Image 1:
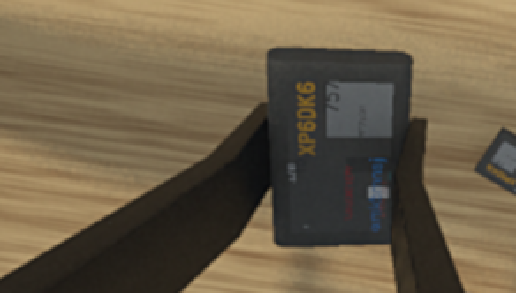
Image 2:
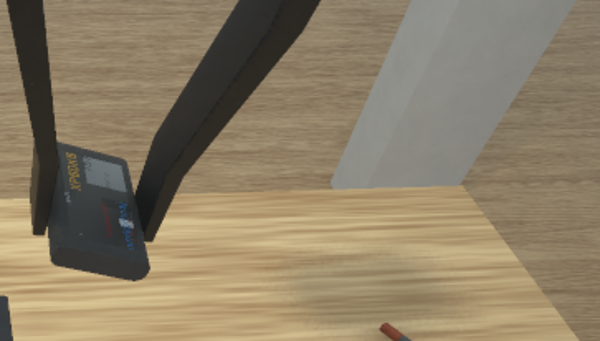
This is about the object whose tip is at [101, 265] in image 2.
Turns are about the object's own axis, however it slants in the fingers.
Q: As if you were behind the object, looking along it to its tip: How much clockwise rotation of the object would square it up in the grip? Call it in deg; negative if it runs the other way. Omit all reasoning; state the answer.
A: 12
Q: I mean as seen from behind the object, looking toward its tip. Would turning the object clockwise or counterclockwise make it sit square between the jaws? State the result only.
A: Clockwise
